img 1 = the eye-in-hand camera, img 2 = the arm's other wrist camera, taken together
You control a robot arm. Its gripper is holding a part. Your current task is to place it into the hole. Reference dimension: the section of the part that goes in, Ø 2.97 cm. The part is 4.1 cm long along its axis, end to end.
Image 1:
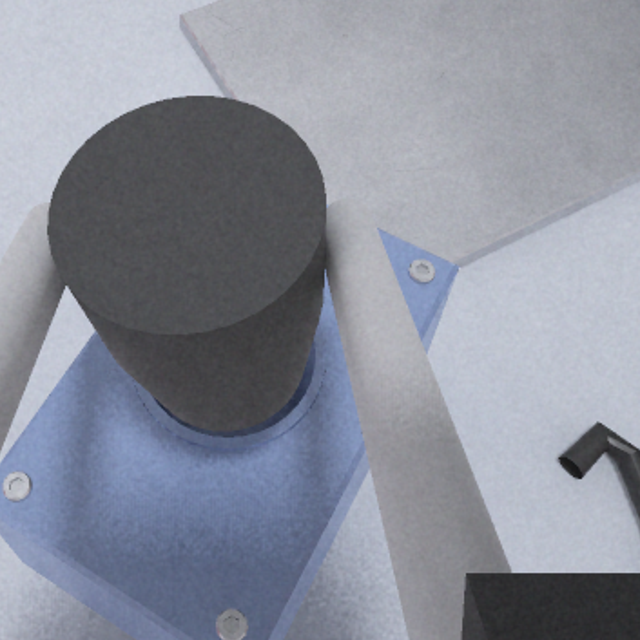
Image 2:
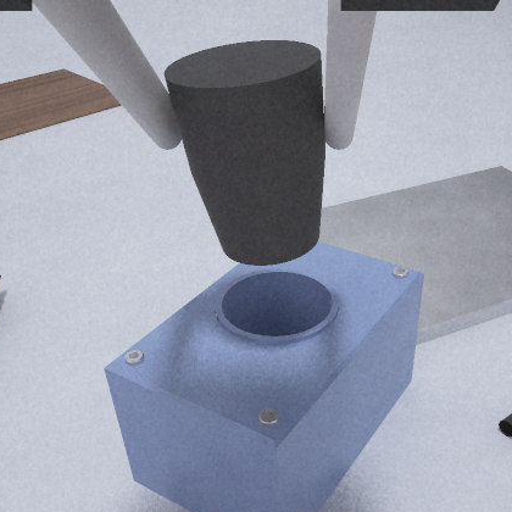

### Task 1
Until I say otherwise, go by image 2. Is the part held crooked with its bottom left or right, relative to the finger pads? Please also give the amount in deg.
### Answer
Right, 6 degrees
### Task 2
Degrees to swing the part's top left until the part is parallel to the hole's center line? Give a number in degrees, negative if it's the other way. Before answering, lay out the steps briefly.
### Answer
Bottom at (270,239)
30 mm back along its center line: (250,114)
If it were straight, that would be at (264,113)
The difference has a component of 13.7 px left
At about 4.8 px/mm, that's 13.7 / 4.8 = 2.9 mm
Its top leans asin(2.9 / 30) = 6° that way, so its bottom points right
Answer: -6
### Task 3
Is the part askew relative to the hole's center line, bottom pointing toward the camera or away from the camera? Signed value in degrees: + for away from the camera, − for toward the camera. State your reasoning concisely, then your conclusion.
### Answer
If it were straight, the part would be seen about 60° from end-on
It's seen about 61° from end-on
Its top leans 61 - 60 = 1° away from the camera, so its bottom points toward the camera
Answer: -1
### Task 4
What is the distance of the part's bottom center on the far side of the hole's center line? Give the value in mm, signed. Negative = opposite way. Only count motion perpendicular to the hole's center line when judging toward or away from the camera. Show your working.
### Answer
Image 2: bottom at (270,239), hole at (277,301)
Image 1: bottom at (226,353), hole at (227,351)
Let g be the gap along the axis, d the offset away from image 2's camera, and s the offset to the right in image 2
s ≈ -0.9 mm
In image 2 it looks 14.9 mm out along the axis: 0.81 g + 0.58 d = 14.9
In image 1 it looks -0.3 mm out along the axis: 0.4 g + 0.91 d + 0.04 s = -0.3
Solving: g = 27.1 mm, d = -12.2 mm
Answer: -12.2
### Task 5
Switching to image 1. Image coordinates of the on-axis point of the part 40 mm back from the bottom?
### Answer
(185,207)
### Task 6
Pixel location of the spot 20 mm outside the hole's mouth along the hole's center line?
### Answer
(225,300)
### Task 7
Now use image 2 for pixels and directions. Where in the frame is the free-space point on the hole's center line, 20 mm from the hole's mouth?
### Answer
(274,238)
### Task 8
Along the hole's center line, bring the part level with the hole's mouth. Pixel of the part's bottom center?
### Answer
(275,328)
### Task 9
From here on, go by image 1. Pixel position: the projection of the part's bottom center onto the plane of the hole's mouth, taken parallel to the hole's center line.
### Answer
(228,418)
